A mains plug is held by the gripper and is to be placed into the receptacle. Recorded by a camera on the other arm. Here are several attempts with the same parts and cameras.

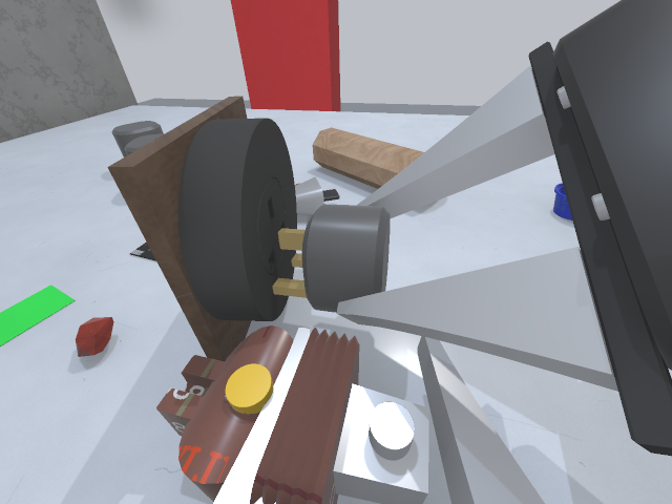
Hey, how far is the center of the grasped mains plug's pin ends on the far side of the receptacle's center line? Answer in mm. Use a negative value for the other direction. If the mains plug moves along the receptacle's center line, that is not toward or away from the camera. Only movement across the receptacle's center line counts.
4.5
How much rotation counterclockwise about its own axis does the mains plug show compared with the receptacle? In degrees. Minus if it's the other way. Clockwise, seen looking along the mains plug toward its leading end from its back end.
-9
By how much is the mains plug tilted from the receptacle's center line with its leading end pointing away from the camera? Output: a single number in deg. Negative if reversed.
9

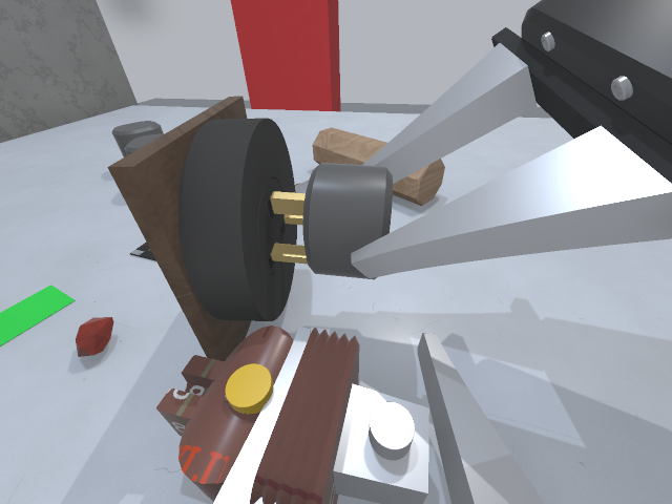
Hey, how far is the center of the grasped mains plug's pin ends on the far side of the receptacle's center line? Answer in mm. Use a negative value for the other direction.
-3.1
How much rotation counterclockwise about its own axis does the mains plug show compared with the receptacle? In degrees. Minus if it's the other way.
12
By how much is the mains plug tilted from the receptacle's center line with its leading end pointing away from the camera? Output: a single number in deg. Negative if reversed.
2

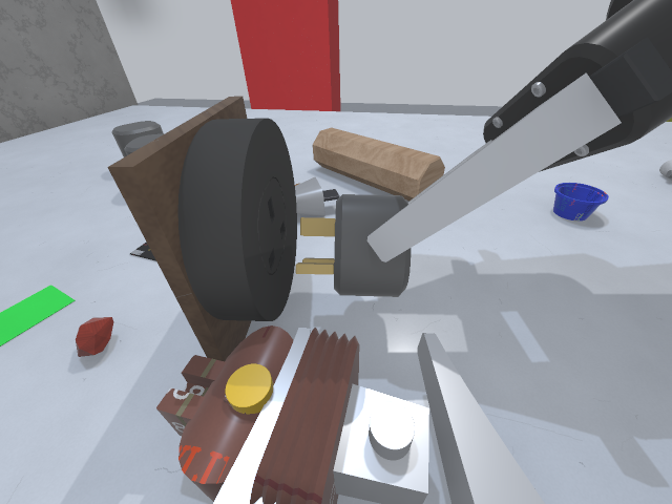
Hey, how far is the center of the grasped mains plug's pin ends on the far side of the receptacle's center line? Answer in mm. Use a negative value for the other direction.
6.4
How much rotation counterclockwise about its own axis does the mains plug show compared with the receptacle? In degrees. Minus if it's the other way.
-34
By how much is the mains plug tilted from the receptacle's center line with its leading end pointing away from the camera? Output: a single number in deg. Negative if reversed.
-3

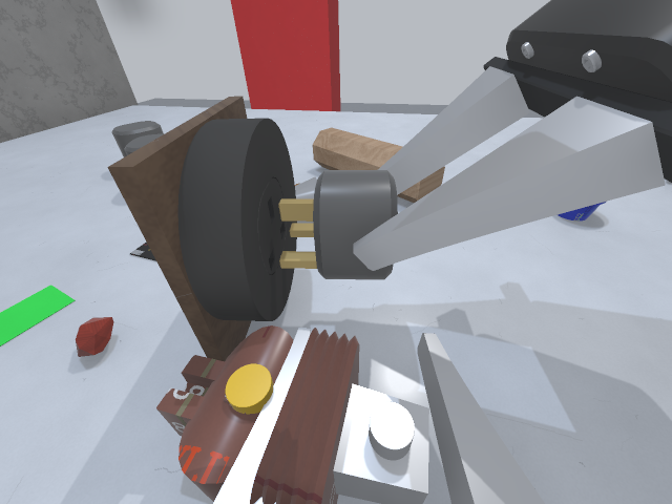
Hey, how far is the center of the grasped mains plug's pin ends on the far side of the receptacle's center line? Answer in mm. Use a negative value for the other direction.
0.0
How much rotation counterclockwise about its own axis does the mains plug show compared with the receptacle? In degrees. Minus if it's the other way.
0
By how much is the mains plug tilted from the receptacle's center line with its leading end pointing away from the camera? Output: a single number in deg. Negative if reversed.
0

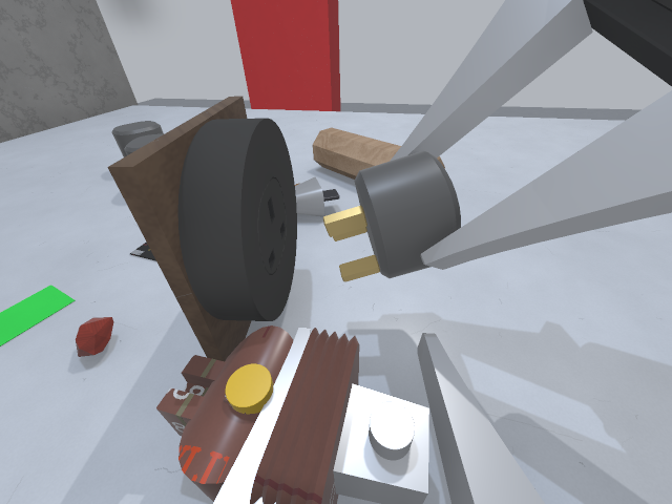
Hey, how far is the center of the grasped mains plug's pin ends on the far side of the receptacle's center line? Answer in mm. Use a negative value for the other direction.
-4.8
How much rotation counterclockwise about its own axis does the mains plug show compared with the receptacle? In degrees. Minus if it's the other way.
15

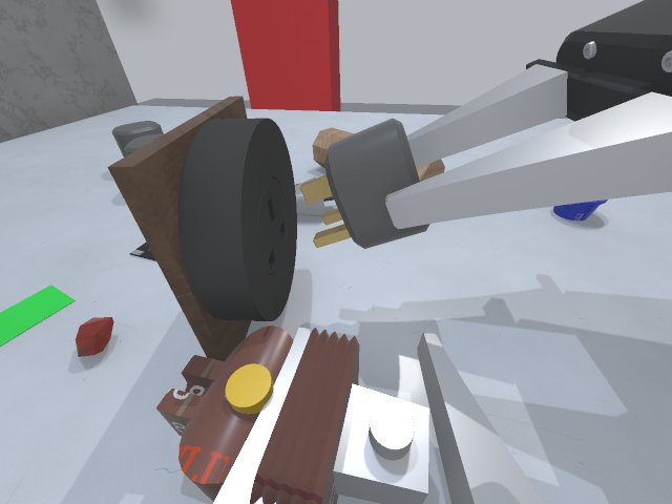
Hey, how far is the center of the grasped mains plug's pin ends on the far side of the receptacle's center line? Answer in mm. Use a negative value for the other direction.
3.4
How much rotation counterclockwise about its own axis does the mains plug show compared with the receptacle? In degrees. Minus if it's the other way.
-9
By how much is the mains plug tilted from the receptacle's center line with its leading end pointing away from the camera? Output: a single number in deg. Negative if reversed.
12

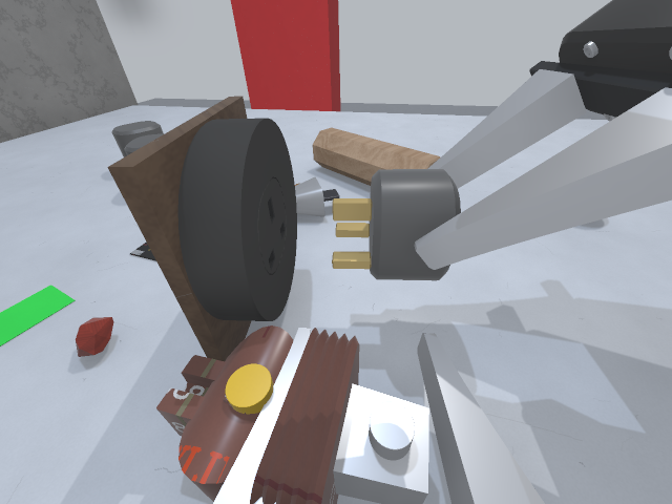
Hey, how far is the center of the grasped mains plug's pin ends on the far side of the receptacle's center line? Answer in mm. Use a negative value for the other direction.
-0.1
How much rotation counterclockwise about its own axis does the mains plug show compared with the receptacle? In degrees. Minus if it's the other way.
0
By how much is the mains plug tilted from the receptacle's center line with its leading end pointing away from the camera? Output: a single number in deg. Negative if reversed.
0

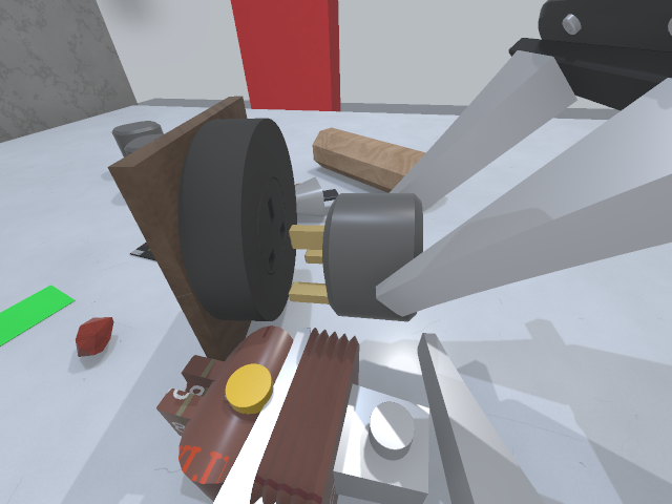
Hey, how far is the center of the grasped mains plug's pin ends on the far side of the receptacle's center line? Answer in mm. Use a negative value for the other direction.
-12.6
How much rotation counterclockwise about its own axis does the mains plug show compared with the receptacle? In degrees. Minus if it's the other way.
0
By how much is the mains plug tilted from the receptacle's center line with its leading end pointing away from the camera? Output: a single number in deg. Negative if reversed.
8
